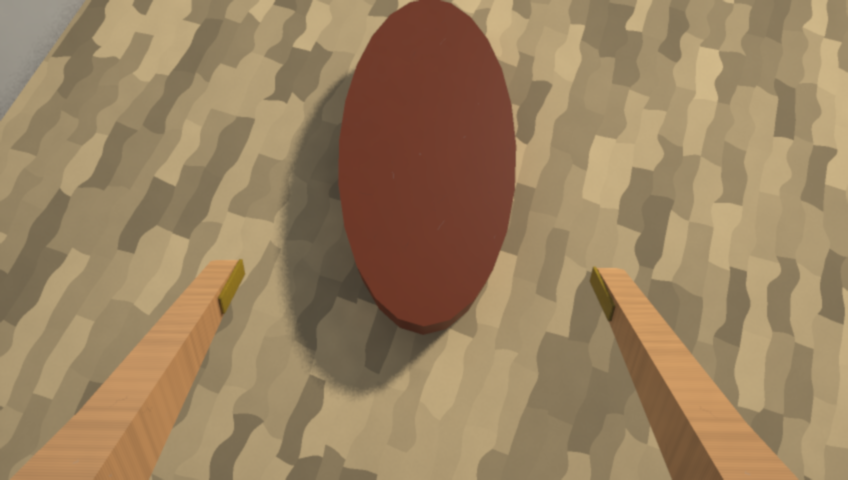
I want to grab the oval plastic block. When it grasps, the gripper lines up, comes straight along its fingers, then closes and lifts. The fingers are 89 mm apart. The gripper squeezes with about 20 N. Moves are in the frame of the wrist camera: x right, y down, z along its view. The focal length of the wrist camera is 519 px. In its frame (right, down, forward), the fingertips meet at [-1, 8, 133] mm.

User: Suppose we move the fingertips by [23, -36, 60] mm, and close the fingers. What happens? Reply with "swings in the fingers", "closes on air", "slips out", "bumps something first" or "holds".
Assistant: bumps something first

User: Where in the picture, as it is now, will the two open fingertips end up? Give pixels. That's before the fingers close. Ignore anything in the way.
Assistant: [362, 160] and [600, 165]

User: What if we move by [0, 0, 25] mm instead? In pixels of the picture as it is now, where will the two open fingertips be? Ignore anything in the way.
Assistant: [272, 262] and [564, 268]

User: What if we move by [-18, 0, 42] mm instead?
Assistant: [232, 260] and [496, 265]
